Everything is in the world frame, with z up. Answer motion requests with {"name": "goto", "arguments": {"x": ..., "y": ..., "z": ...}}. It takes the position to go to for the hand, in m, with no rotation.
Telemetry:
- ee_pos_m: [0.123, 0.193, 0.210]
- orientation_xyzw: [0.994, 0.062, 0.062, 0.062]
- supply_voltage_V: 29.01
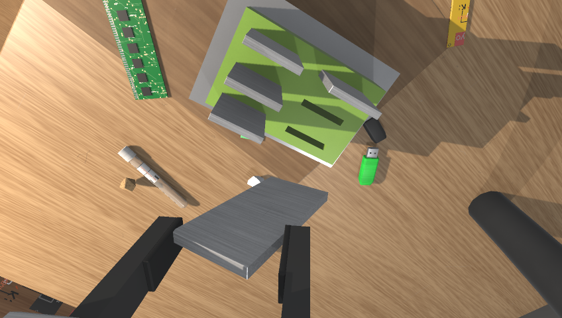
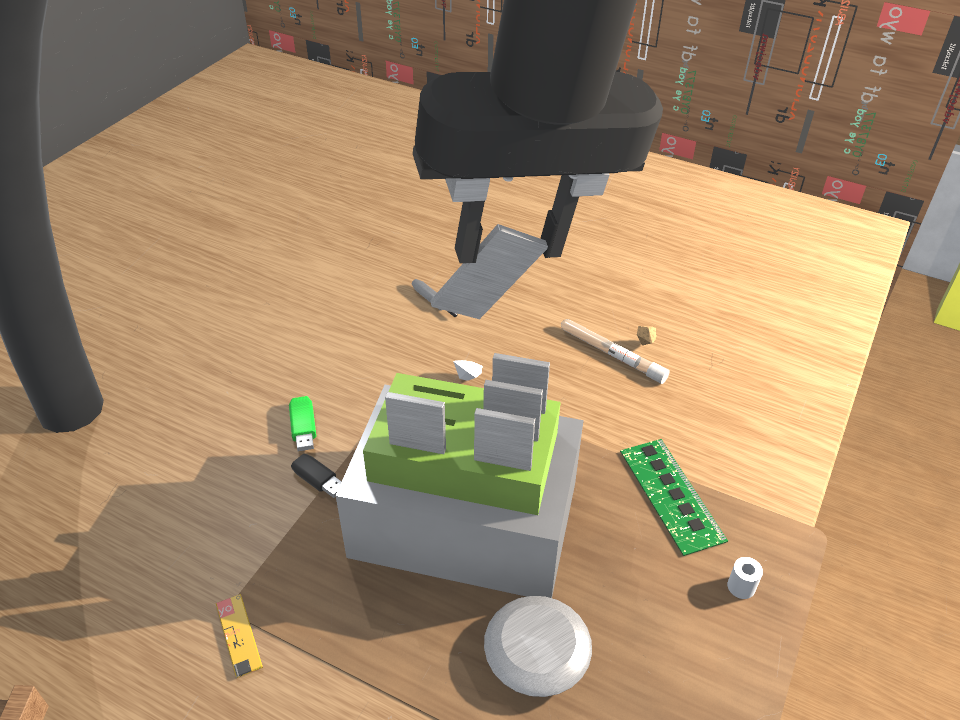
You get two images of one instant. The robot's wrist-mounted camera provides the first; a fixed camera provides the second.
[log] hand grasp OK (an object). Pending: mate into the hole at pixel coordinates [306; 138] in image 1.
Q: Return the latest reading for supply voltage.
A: 29.01 V
